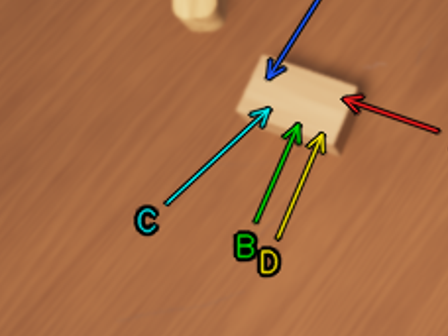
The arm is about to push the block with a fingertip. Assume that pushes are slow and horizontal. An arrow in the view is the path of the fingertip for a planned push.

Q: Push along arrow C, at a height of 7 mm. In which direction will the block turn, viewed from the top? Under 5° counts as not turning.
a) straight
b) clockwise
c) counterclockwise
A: b
